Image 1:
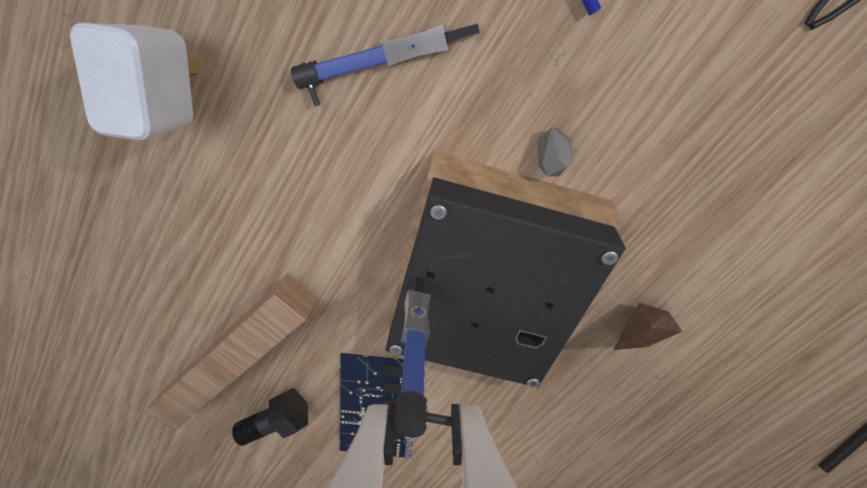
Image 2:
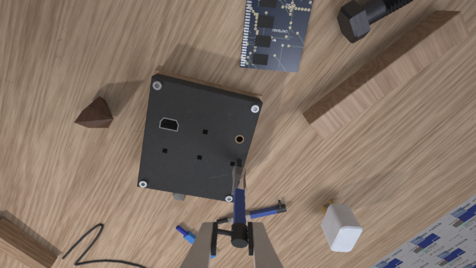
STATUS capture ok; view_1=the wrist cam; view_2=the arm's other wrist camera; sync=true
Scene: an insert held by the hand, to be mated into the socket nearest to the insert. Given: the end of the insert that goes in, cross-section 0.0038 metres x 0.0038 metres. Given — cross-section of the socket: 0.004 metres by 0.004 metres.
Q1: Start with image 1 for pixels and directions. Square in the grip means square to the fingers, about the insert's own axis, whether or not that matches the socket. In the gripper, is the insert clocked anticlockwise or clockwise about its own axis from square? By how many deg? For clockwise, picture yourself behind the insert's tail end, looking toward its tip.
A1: Can't tell exactly from this view: probably between 43 degrees clockwise and 7 degrees clockwise. A closer look or another angle would help.
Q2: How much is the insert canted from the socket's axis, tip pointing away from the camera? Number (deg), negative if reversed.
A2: 7
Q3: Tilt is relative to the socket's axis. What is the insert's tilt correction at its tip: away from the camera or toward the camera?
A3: The tip needs 7° toward the camera.
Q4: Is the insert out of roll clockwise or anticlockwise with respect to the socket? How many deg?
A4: Hard to tell from this view: somewhere between 29 degrees clockwise and 8 degrees anticlockwise. I'd look again from closer, or from another side.
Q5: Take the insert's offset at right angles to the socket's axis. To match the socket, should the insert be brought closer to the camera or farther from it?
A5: Closer
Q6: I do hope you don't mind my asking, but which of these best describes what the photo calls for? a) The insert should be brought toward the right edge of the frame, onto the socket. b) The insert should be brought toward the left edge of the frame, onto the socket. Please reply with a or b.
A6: a
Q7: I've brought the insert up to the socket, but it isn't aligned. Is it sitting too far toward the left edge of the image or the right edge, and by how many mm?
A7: The left edge, 5.1 mm
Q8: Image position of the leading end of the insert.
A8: [418, 281]
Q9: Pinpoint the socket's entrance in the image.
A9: [430, 275]
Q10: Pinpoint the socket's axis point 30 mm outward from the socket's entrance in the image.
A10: [424, 320]
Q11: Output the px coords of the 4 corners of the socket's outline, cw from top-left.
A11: [427, 271], [435, 273], [433, 280], [425, 278]
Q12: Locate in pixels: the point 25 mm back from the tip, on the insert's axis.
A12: [416, 312]
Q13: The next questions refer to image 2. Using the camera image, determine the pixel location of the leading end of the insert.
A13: [239, 160]
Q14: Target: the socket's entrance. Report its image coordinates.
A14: [232, 163]
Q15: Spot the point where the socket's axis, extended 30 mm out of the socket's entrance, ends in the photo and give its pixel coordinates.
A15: [234, 182]
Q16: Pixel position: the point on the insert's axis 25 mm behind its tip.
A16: [239, 178]
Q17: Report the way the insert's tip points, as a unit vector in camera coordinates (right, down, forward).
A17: [0.00, -0.46, 0.89]
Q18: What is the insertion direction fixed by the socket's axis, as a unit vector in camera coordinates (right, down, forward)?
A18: [-0.08, -0.35, 0.93]
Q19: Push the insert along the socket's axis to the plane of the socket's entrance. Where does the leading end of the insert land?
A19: [238, 160]
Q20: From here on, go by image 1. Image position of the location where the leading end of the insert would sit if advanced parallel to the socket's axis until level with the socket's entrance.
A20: [418, 280]
